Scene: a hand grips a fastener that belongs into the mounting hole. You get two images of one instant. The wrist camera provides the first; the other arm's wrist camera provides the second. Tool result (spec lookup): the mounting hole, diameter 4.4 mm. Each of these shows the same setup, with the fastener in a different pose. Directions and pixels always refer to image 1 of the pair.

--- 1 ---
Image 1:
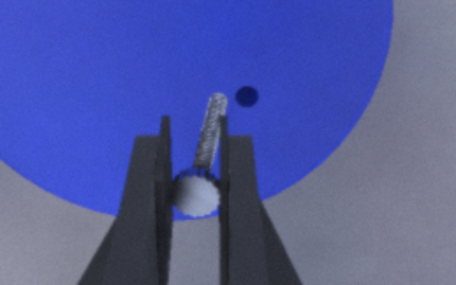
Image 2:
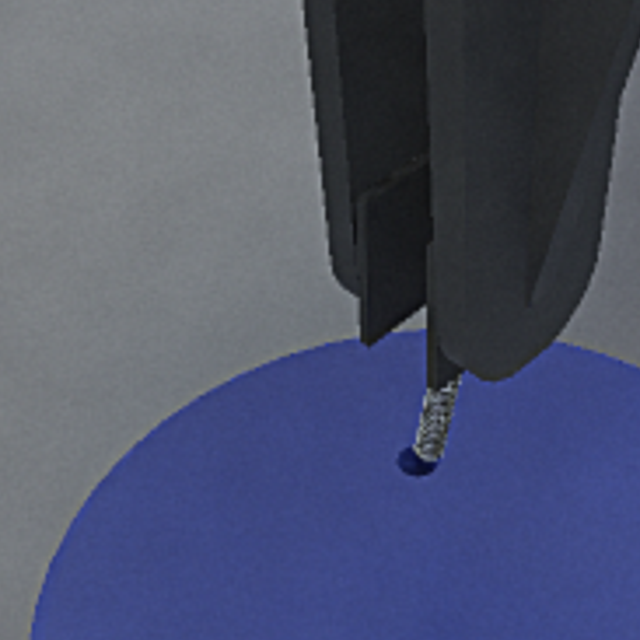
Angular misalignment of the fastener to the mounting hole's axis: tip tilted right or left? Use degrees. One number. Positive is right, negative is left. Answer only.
8

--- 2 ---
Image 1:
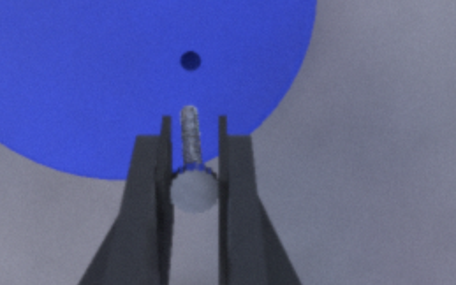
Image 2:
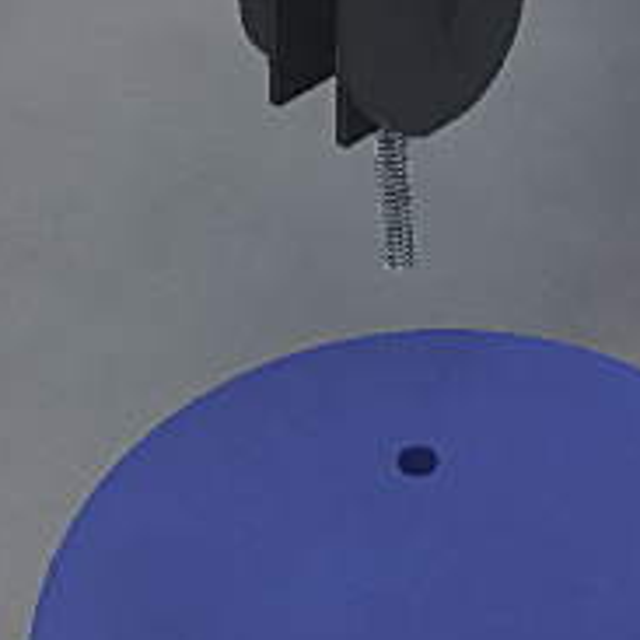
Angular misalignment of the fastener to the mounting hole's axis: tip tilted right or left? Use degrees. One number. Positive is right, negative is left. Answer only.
-3
